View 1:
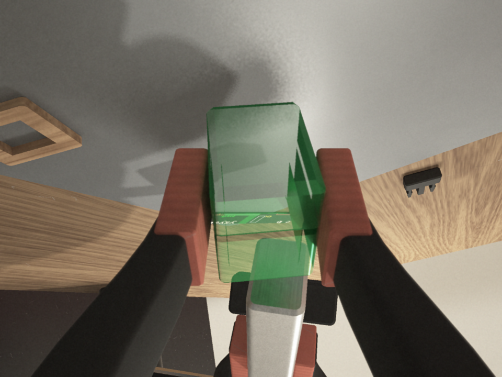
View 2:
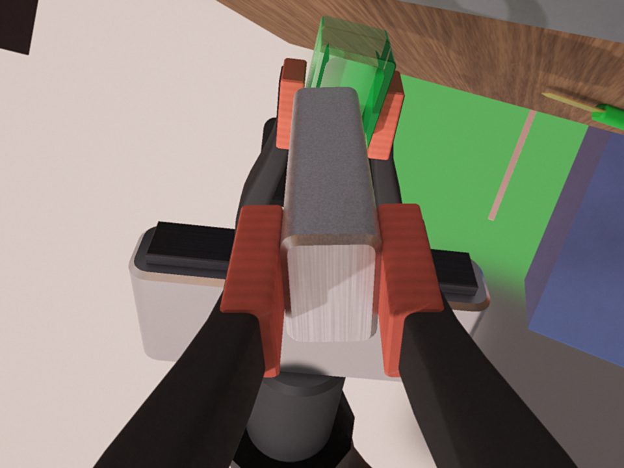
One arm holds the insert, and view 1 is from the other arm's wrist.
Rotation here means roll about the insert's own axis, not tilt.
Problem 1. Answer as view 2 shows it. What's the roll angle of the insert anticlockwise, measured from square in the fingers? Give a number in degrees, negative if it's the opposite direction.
0

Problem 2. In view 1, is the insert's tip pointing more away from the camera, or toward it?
toward

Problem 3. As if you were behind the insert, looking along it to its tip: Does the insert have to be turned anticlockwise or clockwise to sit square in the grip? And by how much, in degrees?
0 degrees
